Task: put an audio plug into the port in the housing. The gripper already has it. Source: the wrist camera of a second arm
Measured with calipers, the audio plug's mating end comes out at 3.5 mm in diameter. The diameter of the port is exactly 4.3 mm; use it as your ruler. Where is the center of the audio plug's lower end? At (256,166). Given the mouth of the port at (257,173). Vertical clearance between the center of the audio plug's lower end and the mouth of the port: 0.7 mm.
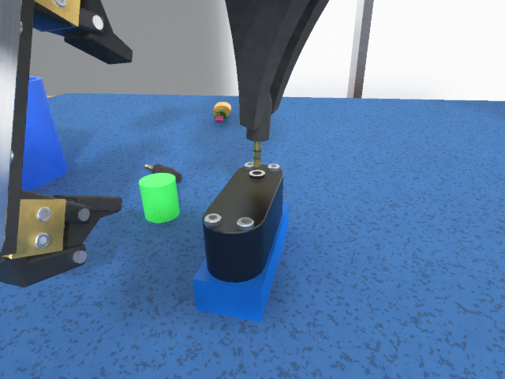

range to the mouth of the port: 14.5 cm
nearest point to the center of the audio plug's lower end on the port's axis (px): (257,171)
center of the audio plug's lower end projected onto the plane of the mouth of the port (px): (256,168)

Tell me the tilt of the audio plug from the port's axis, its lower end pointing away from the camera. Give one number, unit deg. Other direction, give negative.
+2

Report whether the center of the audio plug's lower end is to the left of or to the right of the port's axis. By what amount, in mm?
0 mm

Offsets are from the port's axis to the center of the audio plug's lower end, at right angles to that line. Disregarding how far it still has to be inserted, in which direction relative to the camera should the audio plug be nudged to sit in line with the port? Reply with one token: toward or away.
toward
